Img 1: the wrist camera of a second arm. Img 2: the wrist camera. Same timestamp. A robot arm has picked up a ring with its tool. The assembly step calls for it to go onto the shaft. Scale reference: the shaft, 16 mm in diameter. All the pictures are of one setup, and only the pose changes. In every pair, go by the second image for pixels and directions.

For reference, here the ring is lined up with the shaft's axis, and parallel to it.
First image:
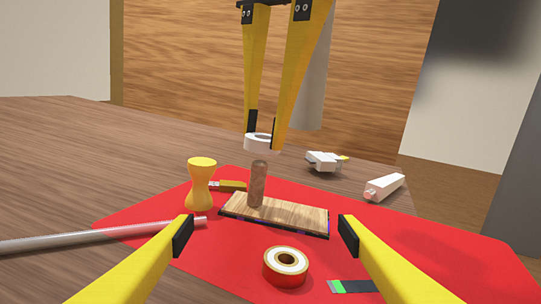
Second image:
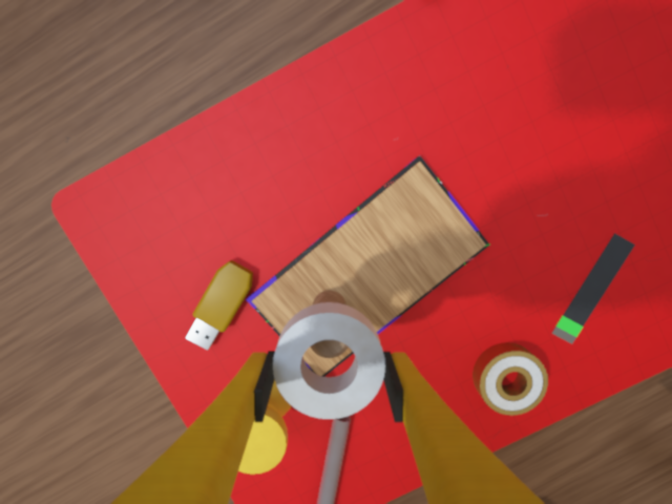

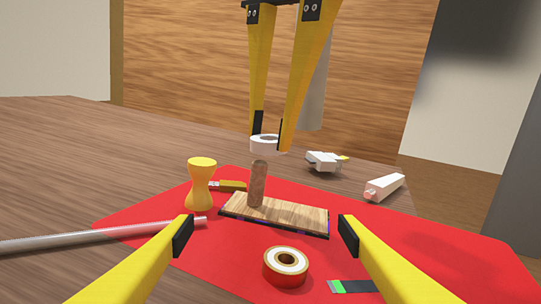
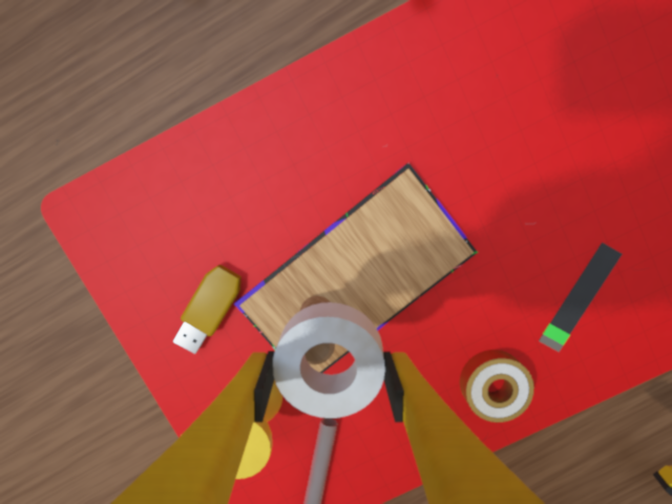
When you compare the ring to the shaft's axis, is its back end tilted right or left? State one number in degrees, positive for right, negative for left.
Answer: -3
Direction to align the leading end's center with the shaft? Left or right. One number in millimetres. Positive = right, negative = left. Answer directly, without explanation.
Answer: -6.1
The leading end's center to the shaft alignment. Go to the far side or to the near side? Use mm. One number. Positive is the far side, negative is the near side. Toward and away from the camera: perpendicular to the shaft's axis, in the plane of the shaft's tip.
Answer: 3.6
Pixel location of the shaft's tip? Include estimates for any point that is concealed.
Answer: [313, 346]
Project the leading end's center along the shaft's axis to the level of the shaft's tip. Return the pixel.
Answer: [330, 338]

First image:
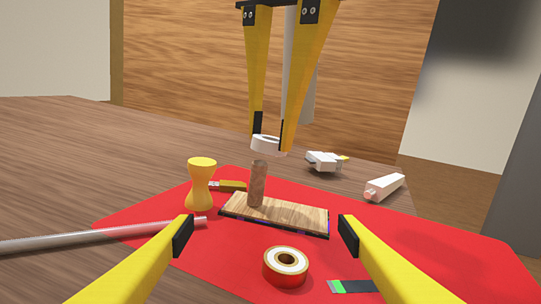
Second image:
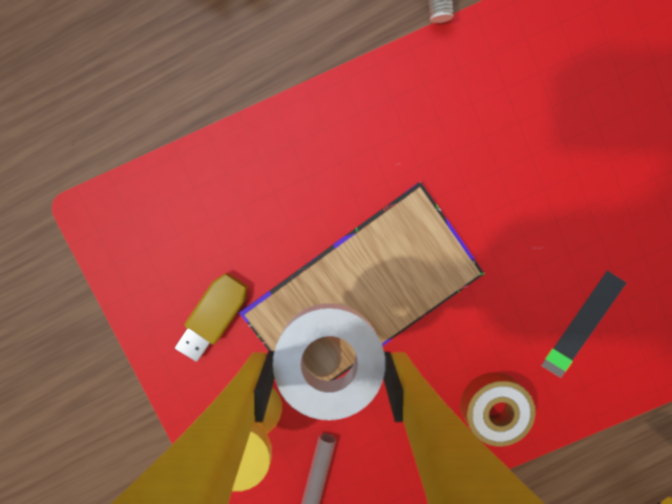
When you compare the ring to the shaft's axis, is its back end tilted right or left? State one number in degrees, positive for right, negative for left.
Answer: 0
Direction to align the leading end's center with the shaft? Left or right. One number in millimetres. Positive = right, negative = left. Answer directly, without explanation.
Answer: -3.1
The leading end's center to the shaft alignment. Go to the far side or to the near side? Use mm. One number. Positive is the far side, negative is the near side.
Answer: 5.7
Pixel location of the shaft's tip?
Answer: [320, 358]
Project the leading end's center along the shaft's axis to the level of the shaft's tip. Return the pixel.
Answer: [328, 344]

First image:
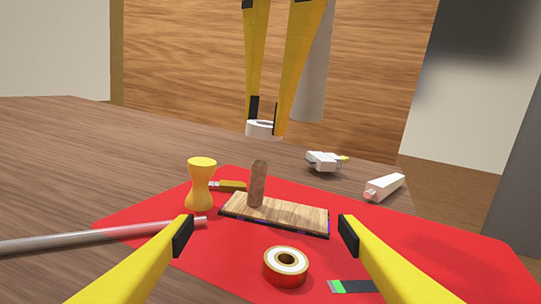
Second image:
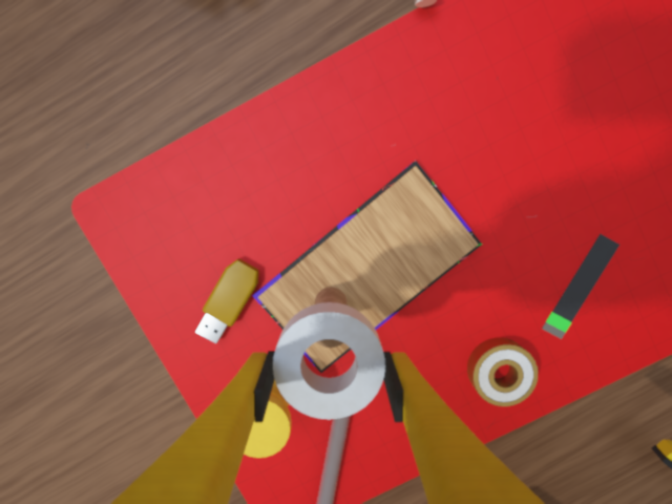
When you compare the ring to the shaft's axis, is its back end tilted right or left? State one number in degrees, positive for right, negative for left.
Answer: 0
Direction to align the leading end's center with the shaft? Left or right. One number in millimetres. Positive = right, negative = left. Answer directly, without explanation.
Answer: 0.2
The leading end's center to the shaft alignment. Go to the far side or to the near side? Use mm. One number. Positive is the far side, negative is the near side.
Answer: 0.2
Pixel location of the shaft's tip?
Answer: [330, 330]
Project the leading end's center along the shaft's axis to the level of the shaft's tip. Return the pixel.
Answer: [329, 329]

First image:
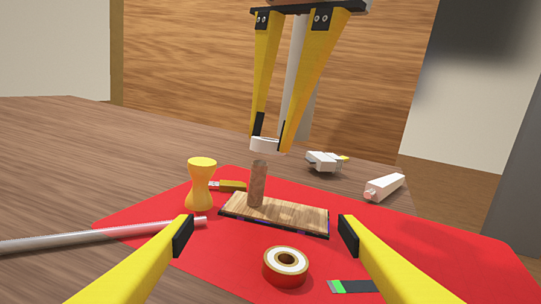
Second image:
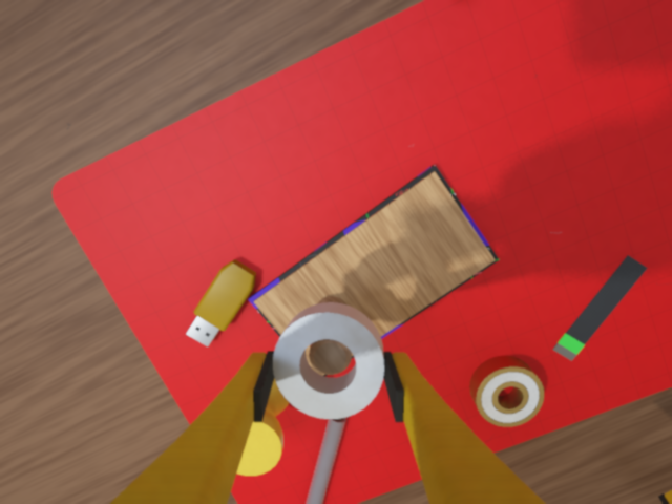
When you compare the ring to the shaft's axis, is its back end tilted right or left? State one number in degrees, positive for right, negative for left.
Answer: -5
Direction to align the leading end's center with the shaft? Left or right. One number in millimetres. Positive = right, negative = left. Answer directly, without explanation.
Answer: -0.5
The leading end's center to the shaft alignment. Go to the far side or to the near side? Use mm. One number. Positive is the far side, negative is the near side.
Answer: 7.2
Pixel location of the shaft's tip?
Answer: [330, 358]
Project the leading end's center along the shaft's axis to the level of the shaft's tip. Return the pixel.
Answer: [332, 340]

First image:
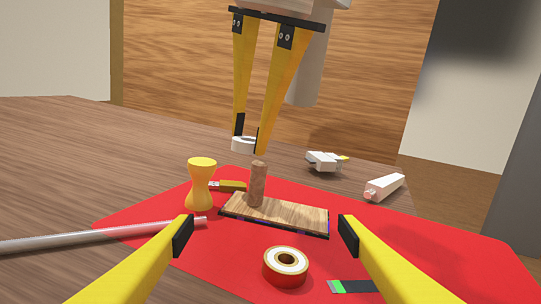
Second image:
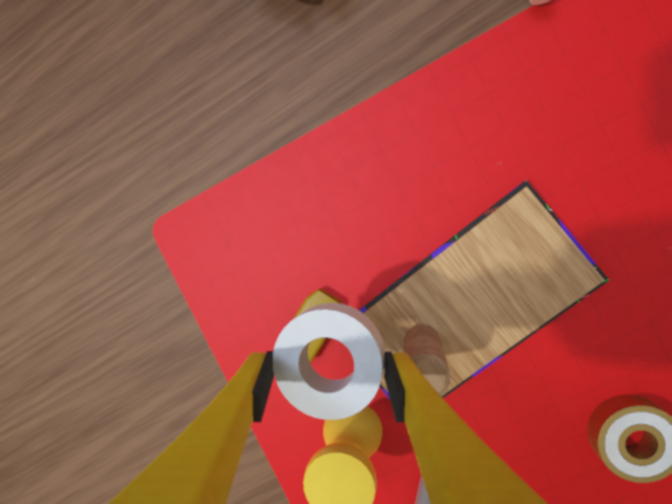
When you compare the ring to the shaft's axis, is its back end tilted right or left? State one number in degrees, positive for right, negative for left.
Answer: -2
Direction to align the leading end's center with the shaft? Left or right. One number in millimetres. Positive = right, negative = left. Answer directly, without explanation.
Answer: 32.4
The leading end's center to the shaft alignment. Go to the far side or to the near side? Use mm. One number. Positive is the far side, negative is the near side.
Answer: 2.5
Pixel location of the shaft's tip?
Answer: [426, 379]
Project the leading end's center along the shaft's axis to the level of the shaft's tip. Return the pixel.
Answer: [333, 353]
